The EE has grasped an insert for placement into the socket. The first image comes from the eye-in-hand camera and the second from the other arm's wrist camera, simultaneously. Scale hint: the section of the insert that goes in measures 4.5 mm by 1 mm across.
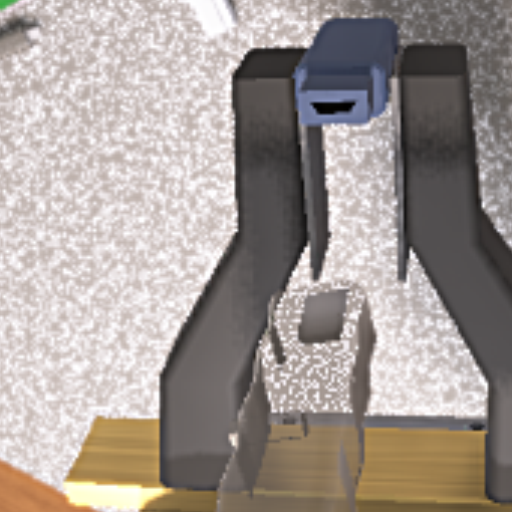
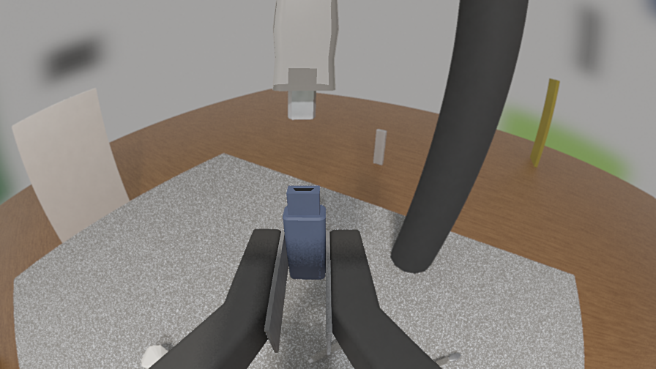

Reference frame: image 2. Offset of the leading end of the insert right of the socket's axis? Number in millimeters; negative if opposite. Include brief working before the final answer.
Tip at (302, 118), socket at (303, 189)
Gap along the axis ≈ 20.8 mm
Pushed straight in, it lands at (306, 221)
Its miss has a component of 1.2 px right
Scale that way ≈ 4.48 px/mm
Offset = 1.2 / 4.48 = 0.3 mm
=> 0.3
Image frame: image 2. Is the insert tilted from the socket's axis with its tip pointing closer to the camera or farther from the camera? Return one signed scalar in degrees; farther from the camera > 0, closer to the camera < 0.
1
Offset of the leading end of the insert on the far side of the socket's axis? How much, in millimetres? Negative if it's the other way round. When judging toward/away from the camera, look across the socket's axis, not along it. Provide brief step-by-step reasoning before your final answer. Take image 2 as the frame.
Image 2: tip at (302, 118), socket at (303, 189)
Image 1: tip at (328, 295), socket at (333, 107)
Let g be the gap along the axis, d the offset away from image 2's camera, and s the offset to the right in image 2
s ≈ 0.3 mm
In image 2 it looks 11.6 mm out along the axis: 0.87 g + 0.49 d = 11.6
In image 1 it looks 17.8 mm out along the axis: 0.34 g - 0.82 d - 0.46 s = 17.8
Solving: g = 20.8 mm, d = -13.3 mm
=> -13.3
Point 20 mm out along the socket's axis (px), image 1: (307, 172)
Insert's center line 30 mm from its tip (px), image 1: (293, 486)
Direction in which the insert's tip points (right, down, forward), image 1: [0.13, -0.52, 0.84]
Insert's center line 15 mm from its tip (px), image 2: (304, 26)
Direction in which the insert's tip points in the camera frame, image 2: [-0.04, 0.86, 0.51]
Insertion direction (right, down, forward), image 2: [0.00, 0.87, 0.50]
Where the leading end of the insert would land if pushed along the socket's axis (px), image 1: (351, 211)
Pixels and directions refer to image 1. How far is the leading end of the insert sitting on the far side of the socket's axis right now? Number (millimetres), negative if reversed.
11.8
